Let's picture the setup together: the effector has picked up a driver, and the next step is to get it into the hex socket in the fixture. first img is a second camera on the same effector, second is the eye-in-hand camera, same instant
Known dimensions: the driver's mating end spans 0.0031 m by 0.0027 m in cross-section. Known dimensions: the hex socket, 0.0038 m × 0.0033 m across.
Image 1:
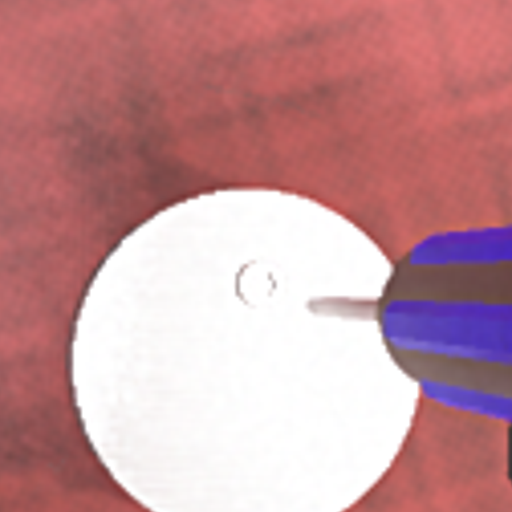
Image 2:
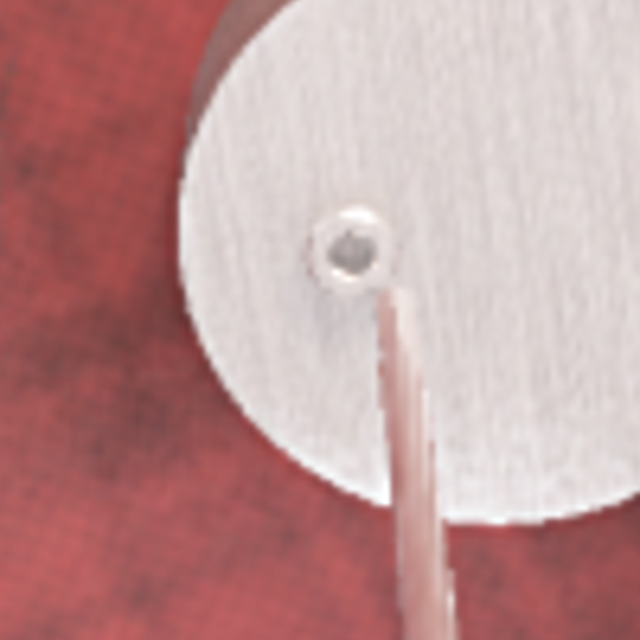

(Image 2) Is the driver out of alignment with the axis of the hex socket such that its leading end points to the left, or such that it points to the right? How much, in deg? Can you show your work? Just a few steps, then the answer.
Leading end at x=394, y=303
30 mm back along its center line: x=417, y=515
If it were straight, that would be at x=412, y=504
The difference has a component of 4.6 px to the right
At about 16.32 px/mm, that's 4.6 / 16.32 = 0.3 mm
Its rear end leans asin(0.3 / 30) = 1° that way, so its leading end points to the left
Final answer: Left, 1 degree
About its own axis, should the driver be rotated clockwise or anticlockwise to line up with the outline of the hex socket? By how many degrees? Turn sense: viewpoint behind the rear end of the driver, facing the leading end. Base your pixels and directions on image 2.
Can't tell exactly from this view: probably between 2 degrees clockwise and 38 degrees anticlockwise. A closer look or another angle would help.
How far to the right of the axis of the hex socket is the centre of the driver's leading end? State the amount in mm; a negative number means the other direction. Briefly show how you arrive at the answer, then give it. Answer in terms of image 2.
Leading end at x=394, y=303, hex socket at x=352, y=256
Gap along the axis ≈ 17.7 mm
Pushed straight in, it lands at x=385, y=207
Its miss has a component of 36.9 px to the right
Scale that way ≈ 13.14 px/mm
Offset = 36.9 / 13.14 = 2.8 mm
Final answer: 2.8
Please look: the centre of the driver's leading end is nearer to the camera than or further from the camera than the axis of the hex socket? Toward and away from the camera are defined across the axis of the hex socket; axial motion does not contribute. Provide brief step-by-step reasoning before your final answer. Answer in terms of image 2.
Leading end at x=394, y=303, hex socket at x=352, y=256
Gap along the axis ≈ 17.7 mm
Pushed straight in, it lands at x=385, y=207
Its miss has a component of 46.2 px nearer to the camera
Scale that way ≈ 12.09 px/mm
Offset = 46.2 / 12.09 = 3.8 mm
Final answer: Nearer
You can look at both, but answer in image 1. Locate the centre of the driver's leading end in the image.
x=314, y=305
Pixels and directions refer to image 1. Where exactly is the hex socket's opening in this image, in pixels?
x=263, y=284
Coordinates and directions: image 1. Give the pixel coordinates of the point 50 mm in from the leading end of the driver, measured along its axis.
x=393, y=311
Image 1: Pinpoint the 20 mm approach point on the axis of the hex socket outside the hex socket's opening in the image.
x=290, y=283
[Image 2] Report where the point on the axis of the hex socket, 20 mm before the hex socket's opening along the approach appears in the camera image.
x=358, y=369
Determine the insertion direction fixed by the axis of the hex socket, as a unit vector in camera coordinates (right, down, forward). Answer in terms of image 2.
[0.02, -0.36, 0.93]
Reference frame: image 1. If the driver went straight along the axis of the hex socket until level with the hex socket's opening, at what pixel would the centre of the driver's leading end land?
x=289, y=305
